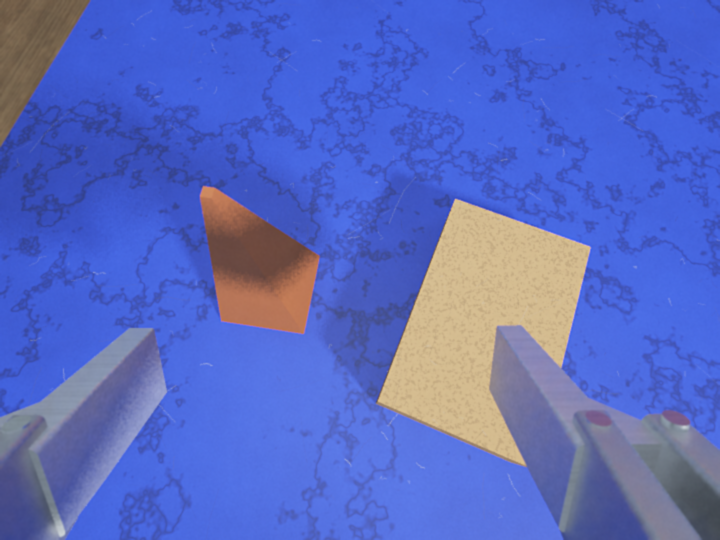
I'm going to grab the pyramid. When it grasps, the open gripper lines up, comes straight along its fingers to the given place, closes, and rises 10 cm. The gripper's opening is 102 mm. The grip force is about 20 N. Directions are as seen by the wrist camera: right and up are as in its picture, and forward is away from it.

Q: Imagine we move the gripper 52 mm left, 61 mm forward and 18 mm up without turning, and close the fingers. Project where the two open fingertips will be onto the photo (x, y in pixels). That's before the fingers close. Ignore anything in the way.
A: (112, 293) and (336, 291)

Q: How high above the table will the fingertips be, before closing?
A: 19 mm

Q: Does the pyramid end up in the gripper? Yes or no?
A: Yes

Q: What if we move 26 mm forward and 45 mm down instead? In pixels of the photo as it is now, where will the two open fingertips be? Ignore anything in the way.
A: (195, 465) and (469, 463)

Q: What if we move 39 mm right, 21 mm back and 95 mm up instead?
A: (274, 8) and (671, 6)
